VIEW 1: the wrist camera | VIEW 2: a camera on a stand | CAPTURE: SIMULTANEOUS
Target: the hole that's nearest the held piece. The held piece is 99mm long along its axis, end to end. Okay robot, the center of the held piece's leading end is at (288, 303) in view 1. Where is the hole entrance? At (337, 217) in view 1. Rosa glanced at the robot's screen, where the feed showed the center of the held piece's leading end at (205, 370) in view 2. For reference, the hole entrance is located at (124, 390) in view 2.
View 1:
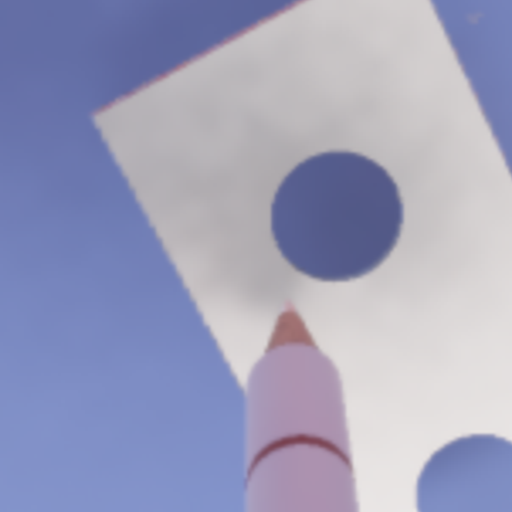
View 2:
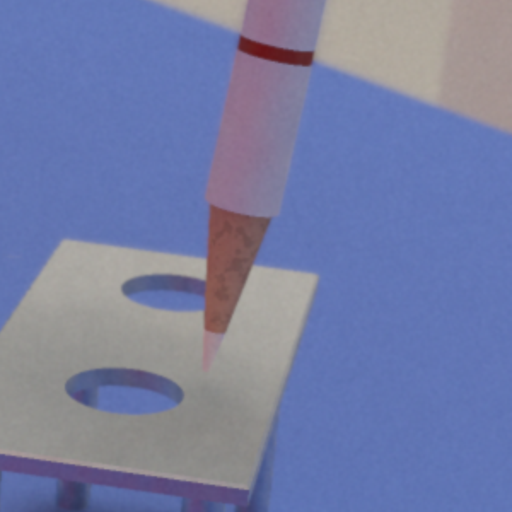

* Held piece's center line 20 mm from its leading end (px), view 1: (293, 382)
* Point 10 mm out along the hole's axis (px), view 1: (346, 236)
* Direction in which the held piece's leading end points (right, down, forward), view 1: [0.03, -0.45, 0.89]
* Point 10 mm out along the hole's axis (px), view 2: (131, 313)
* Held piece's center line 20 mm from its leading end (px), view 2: (240, 214)
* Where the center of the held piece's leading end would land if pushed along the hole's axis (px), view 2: (204, 384)
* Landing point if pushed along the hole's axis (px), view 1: (287, 299)
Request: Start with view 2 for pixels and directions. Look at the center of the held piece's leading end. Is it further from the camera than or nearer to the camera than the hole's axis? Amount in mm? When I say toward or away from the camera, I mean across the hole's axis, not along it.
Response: Further, 4.4 mm
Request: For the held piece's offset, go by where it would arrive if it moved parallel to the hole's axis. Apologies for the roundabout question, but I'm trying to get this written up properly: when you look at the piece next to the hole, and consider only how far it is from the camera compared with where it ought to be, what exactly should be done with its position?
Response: Move it closer to the camera
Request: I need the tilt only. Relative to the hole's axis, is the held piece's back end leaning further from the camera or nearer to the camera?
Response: Further
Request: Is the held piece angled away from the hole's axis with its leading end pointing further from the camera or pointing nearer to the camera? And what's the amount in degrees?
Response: Nearer, 5 degrees
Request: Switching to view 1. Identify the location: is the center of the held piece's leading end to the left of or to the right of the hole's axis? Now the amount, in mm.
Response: Left, 5.2 mm
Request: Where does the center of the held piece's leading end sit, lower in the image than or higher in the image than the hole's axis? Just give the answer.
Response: Lower
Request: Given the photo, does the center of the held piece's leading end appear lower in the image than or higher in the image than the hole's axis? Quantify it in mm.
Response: Lower, 9.1 mm
